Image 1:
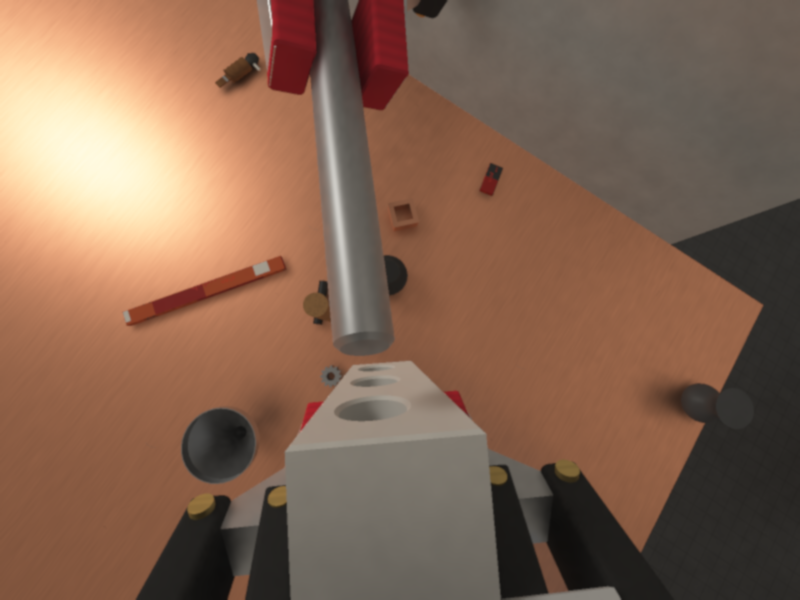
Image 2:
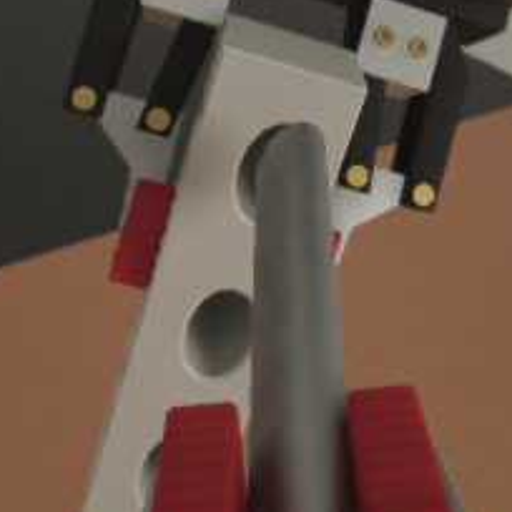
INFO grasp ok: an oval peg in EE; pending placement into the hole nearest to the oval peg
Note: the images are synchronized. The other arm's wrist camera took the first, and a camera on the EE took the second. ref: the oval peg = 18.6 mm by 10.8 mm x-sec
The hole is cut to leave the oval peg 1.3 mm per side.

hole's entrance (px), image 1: (373, 406)
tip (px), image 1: (365, 348)
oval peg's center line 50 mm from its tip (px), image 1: (340, 122)
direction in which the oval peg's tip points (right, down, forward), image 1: [0.14, 0.95, -0.29]
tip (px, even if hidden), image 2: (290, 161)
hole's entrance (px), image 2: (273, 176)
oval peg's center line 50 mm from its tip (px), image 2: (296, 386)
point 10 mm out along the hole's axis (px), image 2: (273, 198)
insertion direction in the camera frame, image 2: [-0.08, -0.35, 0.93]
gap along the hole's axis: 11.8 mm
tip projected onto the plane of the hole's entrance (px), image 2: (288, 137)
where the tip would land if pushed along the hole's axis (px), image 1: (369, 416)
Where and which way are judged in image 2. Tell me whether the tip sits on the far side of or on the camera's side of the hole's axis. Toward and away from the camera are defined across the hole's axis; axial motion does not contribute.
camera's side
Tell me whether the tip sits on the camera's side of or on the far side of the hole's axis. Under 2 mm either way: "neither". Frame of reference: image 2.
camera's side
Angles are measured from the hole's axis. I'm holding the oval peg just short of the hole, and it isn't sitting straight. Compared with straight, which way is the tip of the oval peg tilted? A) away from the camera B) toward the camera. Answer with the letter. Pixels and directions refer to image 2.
B
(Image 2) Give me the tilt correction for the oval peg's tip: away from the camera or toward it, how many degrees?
Away from the camera, 12.7°
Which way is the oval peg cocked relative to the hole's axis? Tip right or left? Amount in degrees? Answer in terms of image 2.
right, 1.0°
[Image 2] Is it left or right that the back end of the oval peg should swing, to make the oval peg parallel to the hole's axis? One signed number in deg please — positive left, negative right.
-1.0
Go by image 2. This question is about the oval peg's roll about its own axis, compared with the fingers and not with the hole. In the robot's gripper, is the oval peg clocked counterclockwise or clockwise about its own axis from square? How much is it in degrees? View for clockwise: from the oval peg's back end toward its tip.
clockwise, 23.3°
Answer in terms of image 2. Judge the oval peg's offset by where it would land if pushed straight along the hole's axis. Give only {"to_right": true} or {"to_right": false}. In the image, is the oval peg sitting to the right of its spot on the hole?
{"to_right": true}
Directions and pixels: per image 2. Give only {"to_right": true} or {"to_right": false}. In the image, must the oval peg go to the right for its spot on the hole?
{"to_right": false}
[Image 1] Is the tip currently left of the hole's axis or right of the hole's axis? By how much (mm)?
left, 0.8 mm
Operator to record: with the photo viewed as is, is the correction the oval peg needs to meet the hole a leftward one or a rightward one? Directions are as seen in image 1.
Rightward
